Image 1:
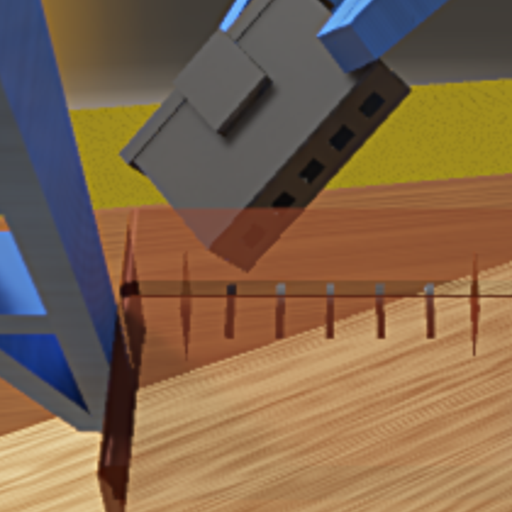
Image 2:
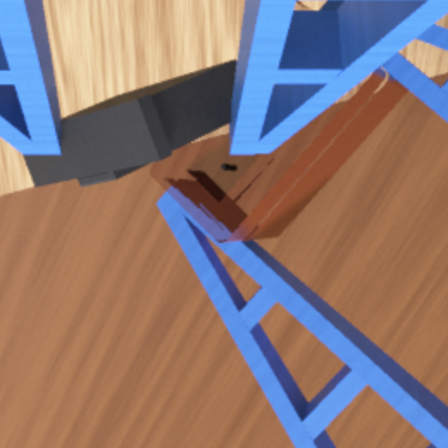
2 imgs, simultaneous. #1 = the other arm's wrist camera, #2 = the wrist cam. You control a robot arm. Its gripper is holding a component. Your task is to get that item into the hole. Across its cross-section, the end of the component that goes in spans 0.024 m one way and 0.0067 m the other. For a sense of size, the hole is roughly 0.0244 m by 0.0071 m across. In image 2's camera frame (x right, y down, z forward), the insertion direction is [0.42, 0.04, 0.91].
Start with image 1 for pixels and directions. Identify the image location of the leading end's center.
[311, 171]
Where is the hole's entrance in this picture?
[330, 273]
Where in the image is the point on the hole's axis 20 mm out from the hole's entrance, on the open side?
[331, 115]
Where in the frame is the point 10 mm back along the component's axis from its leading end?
[258, 114]
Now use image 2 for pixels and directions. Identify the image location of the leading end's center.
[182, 102]
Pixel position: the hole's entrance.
[256, 122]
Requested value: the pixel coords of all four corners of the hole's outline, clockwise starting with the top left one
[295, 39], [331, 72], [219, 202], [185, 169]
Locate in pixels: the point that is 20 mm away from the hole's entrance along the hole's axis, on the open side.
[205, 110]
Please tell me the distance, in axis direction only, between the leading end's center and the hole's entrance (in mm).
17.0
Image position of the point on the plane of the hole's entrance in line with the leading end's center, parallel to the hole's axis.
[227, 112]
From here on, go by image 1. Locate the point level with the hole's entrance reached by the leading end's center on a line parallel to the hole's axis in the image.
[309, 306]
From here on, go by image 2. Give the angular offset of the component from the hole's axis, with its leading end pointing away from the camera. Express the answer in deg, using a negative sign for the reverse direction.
-18.8
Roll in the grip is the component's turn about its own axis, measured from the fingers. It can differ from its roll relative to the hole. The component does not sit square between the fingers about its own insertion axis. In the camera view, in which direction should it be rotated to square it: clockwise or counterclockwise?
Clockwise
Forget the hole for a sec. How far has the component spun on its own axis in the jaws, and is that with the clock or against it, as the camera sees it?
29.0 degrees against the clock
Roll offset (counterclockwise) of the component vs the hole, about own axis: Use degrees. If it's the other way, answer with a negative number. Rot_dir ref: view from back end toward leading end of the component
-36.3
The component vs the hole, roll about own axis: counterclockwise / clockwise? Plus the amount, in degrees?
36.3° clockwise
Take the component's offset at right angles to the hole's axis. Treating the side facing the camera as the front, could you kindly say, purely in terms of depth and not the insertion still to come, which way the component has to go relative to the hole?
Toward the front
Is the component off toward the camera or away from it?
away
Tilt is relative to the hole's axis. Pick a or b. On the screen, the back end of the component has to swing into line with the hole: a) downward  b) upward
b
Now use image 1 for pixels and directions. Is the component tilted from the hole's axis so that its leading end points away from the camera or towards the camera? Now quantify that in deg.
3.3° towards
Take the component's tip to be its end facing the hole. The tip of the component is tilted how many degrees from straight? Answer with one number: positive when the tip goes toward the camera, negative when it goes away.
+3.3°
